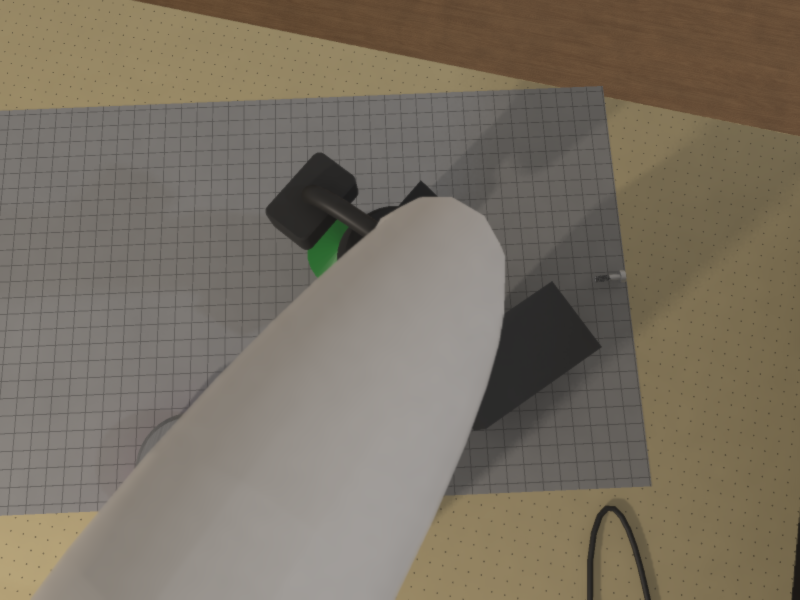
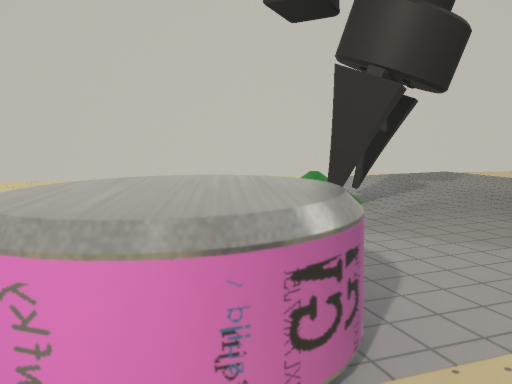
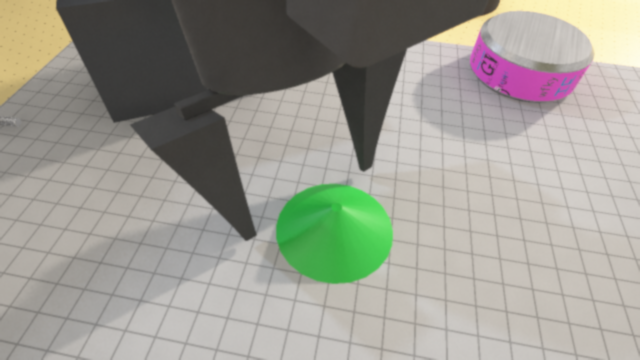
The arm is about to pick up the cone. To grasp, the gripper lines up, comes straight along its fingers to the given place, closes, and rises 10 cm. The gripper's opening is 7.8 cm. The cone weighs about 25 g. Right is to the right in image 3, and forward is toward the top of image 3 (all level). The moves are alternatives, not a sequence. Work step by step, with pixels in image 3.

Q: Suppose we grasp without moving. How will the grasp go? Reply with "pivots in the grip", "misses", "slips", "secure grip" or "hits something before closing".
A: Open fingertips: (255, 233) and (361, 171)
Their height above the table: 0.6 cm
Way in: clear.
The fingers overlap it by 0.3 cm from their tips.
They meet a corner or a slope.
That's too steep for friction to hold.
Answer: slips

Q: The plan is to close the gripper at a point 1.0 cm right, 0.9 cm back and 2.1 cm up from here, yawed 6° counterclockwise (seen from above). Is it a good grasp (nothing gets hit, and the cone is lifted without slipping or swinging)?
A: Open fingertips: (273, 233) and (378, 155)
Their height above the table: 2.7 cm
Way in: clear.
Between the pads: nothing. They close 0.7 cm short of it.
Answer: No.
